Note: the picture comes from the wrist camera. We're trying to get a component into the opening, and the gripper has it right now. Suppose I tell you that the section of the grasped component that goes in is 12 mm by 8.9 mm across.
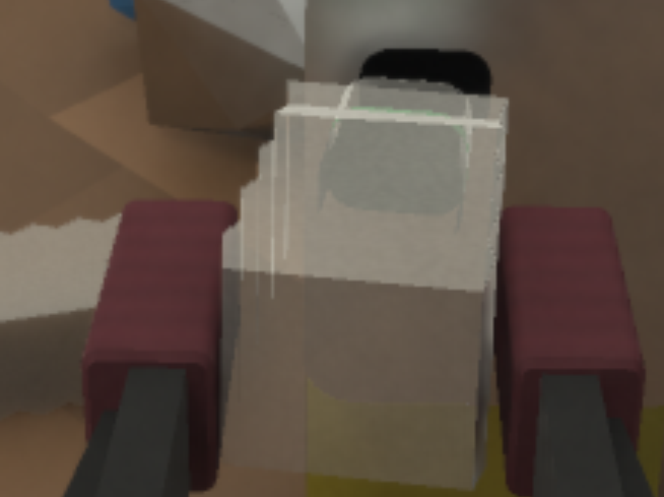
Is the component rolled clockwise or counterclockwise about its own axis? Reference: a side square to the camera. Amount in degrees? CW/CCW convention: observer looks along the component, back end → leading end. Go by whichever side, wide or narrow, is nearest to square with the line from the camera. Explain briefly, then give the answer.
Across its leading end, its midline runs from (344, 118) to (468, 127)
Square to the camera, that would run from (345, 108) to (467, 137)
So it's rolled about 10° counterclockwise
Answer: Counterclockwise, 10 degrees
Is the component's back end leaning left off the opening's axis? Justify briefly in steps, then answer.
Leading end at (406, 122)
30 mm back along its center line: (363, 313)
If it were straight, that would be at (410, 366)
The difference has a component of 45.4 px left
At about 14.03 px/mm, that's 45.4 / 14.03 = 3.2 mm
Its back end leans asin(3.2 / 30) = 6° that way, so its leading end points right
Answer: Yes
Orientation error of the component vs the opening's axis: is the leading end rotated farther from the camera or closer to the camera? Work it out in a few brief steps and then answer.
Leading end at (406, 122)
30 mm back along its center line: (363, 313)
If it were straight, that would be at (410, 366)
The difference has a component of 48.9 px closer to the camera
At about 11.18 px/mm, that's 48.9 / 11.18 = 4.4 mm
Its back end leans asin(4.4 / 30) = 8° that way, so its leading end points farther from the camera
Answer: Farther
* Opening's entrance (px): (425, 92)
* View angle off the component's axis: 27 degrees
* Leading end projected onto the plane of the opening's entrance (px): (405, 98)
